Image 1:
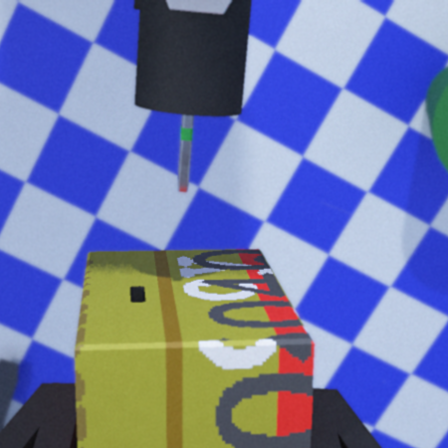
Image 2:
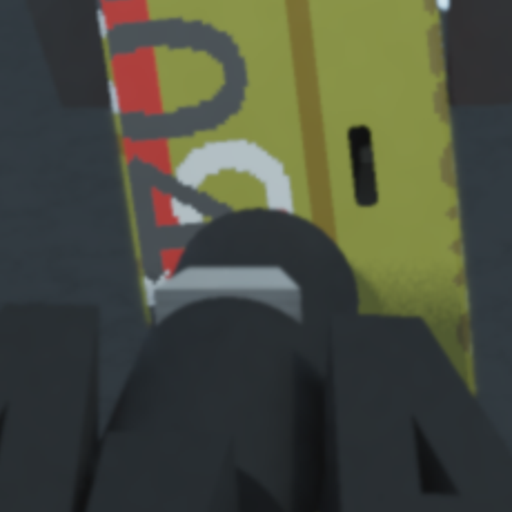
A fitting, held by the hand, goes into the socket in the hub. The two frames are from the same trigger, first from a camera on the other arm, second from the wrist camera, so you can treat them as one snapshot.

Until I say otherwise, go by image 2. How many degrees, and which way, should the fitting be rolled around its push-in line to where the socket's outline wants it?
3° counterclockwise.
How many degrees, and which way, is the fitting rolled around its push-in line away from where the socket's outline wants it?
3° clockwise.
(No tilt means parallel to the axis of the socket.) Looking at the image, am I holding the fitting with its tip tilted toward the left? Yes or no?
No
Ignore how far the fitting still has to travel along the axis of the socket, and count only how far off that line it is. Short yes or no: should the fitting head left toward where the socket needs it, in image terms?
No
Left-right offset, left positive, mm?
4.2 mm
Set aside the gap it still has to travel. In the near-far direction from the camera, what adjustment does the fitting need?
Move it nearer the camera.
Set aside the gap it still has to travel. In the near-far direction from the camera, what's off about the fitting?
It's too far from the camera.
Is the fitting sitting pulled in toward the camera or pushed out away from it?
Pushed out away from the camera, 1.0 mm.
